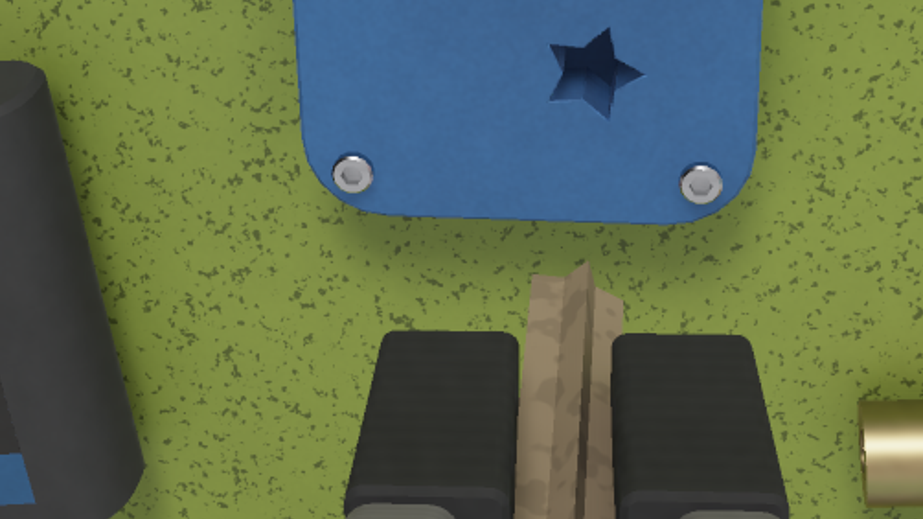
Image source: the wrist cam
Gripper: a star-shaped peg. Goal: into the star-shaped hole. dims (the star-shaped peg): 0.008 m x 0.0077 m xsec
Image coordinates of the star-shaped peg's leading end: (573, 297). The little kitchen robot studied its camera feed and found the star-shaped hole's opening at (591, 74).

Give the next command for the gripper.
Swing the star-shaped peg's back end 6° to the near side, pivoting on its tip. Shift the star-shaped peg 0.7 mm left and 5.8 mm to the near side. Then guide it straight in.
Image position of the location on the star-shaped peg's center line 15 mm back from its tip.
(565, 410)
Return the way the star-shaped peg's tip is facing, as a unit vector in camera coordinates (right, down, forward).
[0.11, -0.49, 0.86]
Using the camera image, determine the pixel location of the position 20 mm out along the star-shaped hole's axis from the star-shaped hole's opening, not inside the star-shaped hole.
(581, 160)
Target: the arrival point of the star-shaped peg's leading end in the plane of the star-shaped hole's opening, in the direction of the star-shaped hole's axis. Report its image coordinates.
(592, 127)
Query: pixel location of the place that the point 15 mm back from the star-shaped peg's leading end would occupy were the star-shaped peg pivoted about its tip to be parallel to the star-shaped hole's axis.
(562, 394)
